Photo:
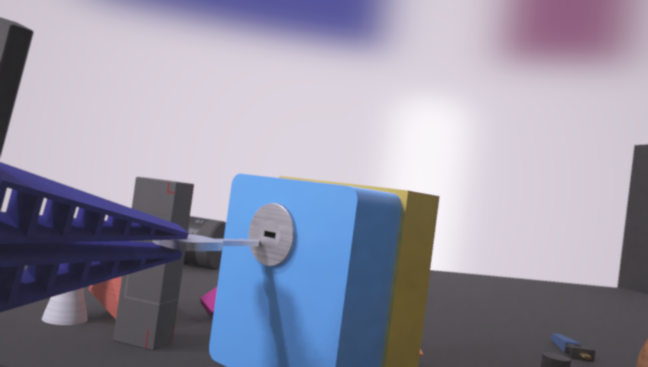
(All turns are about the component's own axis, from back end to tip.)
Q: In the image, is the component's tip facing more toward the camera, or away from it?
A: away
